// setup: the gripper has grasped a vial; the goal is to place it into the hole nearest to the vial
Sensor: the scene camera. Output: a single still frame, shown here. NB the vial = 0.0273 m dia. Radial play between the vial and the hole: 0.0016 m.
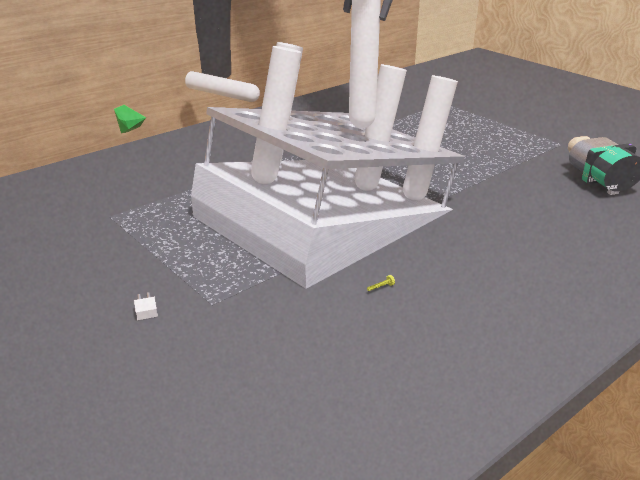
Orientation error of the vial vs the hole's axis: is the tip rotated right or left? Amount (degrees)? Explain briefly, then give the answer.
Tip at (361, 127)
50 mm back along its center line: (363, 77)
If it were straight, that would be at (373, 78)
The difference has a component of 9.5 px left
At about 1.01 px/mm, that's 9.5 / 1.01 = 9.4 mm
Its tail end leans asin(9.4 / 50) = 11° that way, so its tip points right
Final answer: 11° right
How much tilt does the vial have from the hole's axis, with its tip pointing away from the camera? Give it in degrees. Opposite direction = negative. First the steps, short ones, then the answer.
If it were straight, the vial would be seen about 80° from end-on
It's seen about 79° from end-on
Its tail end leans 80 - 79 = 1° toward the camera, so its tip points away from the camera
Final answer: +1
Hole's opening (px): (353, 136)
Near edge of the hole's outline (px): (352, 139)
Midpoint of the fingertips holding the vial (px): (364, 15)
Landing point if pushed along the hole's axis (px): (359, 138)
